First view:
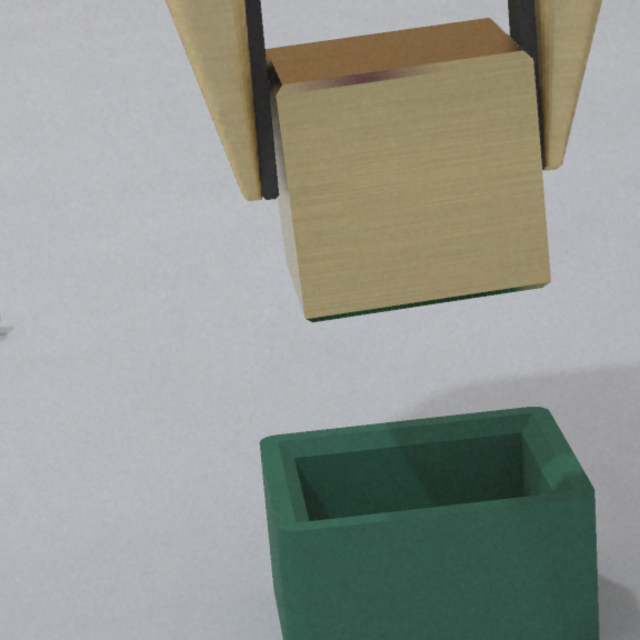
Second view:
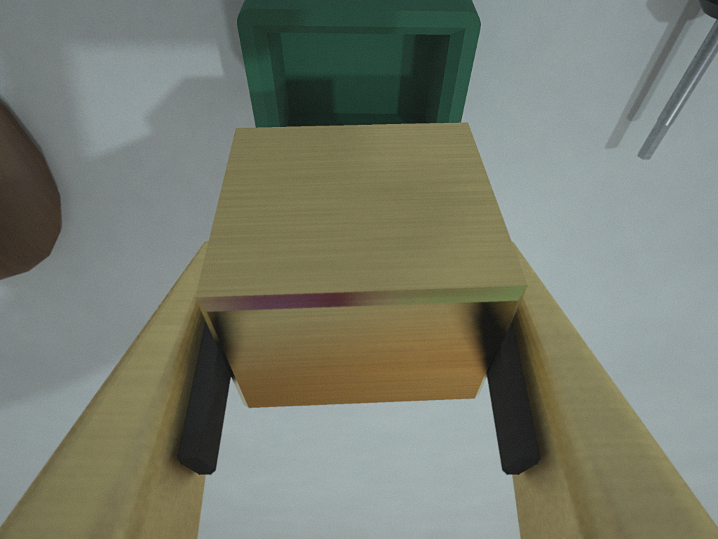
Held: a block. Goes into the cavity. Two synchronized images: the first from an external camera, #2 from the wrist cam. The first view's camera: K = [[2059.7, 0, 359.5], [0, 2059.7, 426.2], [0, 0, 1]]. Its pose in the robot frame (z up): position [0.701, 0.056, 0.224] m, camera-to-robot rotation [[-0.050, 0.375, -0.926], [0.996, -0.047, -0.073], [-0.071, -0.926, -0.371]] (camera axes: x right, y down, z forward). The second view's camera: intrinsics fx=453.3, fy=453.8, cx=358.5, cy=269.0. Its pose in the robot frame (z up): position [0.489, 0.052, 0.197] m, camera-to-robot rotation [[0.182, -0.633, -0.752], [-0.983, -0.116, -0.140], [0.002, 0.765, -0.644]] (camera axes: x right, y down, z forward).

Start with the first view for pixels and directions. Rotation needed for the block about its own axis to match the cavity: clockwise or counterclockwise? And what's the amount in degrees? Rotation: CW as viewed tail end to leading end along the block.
1° clockwise

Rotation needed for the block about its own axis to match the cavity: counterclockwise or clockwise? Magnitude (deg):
1° clockwise

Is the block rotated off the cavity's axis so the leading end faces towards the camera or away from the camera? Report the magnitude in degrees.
1° away

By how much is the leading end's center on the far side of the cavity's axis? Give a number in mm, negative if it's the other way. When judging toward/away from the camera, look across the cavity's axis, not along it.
-0.8

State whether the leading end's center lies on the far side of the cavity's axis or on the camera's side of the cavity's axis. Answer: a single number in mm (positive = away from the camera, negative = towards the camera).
-0.8
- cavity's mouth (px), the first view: (420,465)
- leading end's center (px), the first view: (414,279)
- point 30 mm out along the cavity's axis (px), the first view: (406,253)
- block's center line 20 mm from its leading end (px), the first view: (398,130)
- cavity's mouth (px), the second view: (358,103)
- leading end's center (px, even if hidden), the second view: (353,188)
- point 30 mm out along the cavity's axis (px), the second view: (358,207)
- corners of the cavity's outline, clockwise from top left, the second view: (265,37), (452,39), (432,156), (282,155)
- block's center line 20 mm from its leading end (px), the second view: (358,289)
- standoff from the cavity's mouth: 26.7 mm
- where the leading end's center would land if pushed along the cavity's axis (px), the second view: (354,99)
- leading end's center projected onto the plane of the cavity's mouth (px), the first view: (426,467)

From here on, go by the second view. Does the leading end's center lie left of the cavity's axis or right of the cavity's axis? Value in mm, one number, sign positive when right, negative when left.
-0.8

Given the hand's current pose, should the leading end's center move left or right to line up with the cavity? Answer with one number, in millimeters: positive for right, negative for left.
0.8
